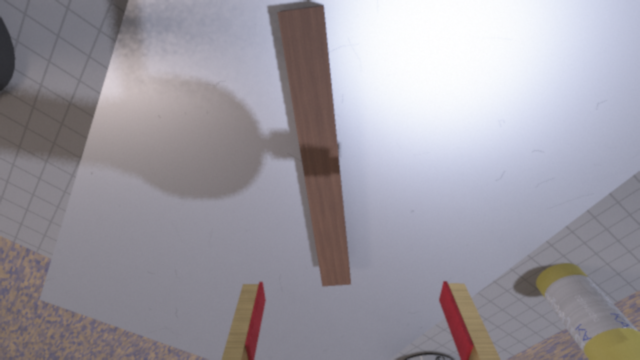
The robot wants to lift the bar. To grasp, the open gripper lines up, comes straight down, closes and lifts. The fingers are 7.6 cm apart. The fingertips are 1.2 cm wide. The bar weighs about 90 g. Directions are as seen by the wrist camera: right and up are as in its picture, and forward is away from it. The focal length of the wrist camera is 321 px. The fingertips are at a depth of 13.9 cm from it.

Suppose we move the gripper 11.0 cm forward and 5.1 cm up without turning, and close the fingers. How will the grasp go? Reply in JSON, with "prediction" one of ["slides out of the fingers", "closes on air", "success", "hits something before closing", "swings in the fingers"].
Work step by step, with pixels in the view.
Open fingertips: (289, 176) and (387, 175)
Their height above the table: 1.1 cm
Way in: clear.
The fingers overlap it by 1.4 cm from their tips.
Width at the pads: 2.7 cm
Once gripped, the pads press on it about 5° from head-on.
Weight: about 90 g
Center of mass: (323, 171), 0.4 cm horizontally from the middle of where it's gripped
The pads can hold that.
Answer: {"prediction": "success"}
